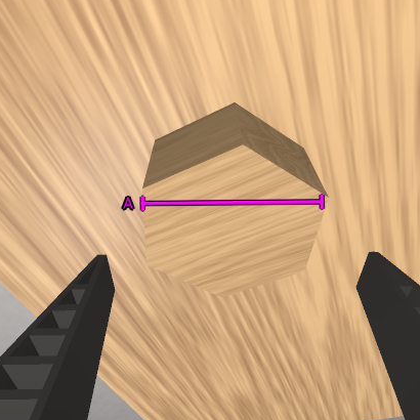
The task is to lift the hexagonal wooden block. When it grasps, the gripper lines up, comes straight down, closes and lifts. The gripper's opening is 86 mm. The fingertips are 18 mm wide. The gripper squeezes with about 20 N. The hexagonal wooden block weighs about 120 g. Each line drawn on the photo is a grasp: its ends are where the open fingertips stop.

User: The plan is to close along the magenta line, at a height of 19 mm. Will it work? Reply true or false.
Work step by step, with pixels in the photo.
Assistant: Open fingertips: [142, 203] and [321, 201]
Way in: clear.
The fingers overlap it by 23 mm from their tips.
Width at the pads: 74 mm
Once gripped, the pads press on it head-on.
Weight: about 120 g
Center of mass: [228, 204], 1 mm horizontally from the middle of where it's gripped
The pads can hold that.
Answer: true
